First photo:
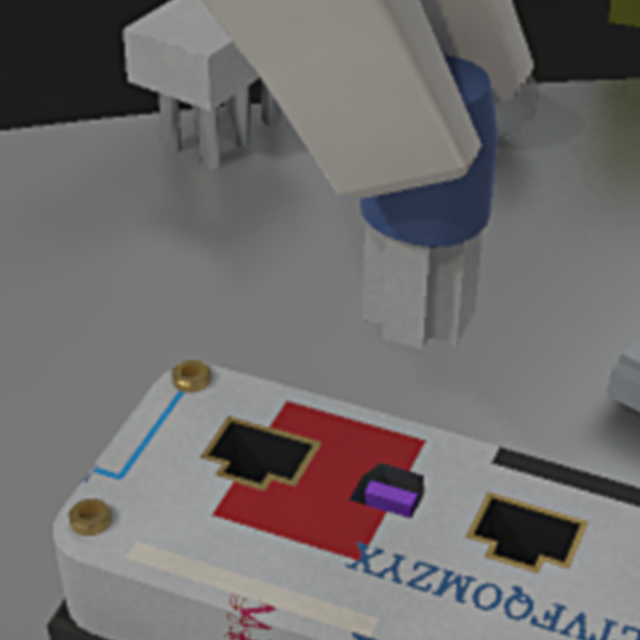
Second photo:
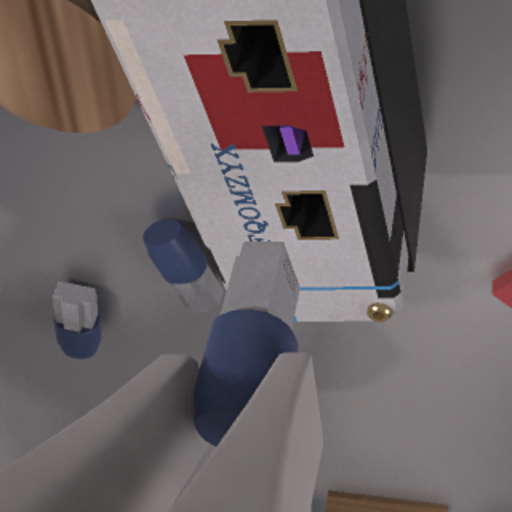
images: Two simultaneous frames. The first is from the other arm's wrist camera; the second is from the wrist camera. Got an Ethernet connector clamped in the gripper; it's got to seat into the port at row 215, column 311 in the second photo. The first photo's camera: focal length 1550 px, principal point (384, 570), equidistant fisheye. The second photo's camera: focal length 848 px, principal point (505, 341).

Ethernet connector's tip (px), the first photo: (419, 317)
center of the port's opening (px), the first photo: (527, 529)
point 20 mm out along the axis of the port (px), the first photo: (542, 414)
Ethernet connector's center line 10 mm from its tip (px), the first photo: (423, 249)
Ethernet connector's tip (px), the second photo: (273, 264)
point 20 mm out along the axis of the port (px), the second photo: (295, 290)
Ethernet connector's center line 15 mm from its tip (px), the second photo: (256, 335)
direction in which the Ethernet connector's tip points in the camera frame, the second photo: [0.01, -0.81, 0.59]
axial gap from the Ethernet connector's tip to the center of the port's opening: 28.1 mm
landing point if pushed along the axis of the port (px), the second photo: (300, 152)
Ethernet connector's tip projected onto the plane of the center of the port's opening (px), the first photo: (411, 485)
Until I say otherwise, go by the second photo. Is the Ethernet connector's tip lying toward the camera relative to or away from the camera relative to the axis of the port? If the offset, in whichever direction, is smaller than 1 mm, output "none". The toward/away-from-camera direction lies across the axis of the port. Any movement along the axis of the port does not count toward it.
toward
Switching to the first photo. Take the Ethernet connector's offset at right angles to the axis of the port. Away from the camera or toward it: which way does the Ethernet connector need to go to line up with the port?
toward
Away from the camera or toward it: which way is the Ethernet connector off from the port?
away
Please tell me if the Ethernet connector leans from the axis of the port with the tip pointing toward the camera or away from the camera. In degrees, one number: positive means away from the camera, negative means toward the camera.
0
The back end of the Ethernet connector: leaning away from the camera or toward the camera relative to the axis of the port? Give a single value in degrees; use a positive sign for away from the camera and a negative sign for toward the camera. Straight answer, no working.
0
